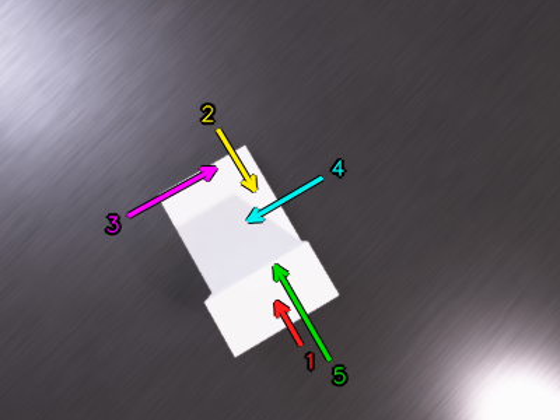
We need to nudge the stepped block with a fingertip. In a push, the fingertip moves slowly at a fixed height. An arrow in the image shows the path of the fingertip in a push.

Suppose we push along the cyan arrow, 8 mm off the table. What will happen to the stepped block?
It slides, and turns counterclockwise by about 25° (seen from above).

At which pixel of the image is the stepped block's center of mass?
[255, 265]

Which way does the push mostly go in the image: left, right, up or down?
left

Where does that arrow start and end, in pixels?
From [321, 178] to [249, 220]
